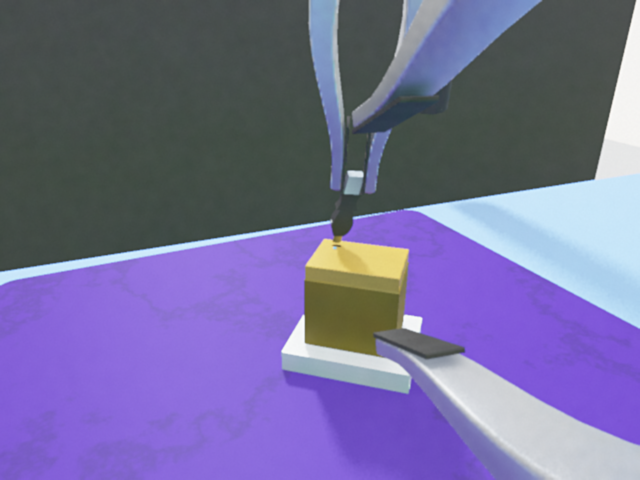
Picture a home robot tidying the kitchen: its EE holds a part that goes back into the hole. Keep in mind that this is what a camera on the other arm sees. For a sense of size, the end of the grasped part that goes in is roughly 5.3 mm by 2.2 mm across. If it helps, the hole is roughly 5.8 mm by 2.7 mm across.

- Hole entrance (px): [336, 245]
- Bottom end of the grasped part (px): [335, 241]
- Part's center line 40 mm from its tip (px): [351, 187]
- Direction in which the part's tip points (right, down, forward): [-0.19, 0.71, 0.68]
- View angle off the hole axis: 66°
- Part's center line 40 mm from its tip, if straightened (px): [337, 174]
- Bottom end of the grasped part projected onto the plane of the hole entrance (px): [335, 243]
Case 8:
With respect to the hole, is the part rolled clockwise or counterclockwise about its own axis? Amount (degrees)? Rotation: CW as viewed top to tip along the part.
Can't tell exactly from this view: probably between 10° counterclockwise and 61° counterclockwise. I'd look again from closer, or from another side.
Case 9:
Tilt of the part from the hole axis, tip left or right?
Left
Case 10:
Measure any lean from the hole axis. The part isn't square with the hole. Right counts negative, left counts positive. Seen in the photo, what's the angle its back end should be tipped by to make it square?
11°
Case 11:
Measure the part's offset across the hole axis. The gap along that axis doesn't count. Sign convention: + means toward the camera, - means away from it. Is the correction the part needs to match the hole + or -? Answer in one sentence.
The correction is +.
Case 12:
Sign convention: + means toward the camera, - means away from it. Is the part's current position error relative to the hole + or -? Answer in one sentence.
The error is -.
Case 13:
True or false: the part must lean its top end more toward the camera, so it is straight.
False
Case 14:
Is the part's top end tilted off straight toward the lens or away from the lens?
Toward the lens, 19 degrees.
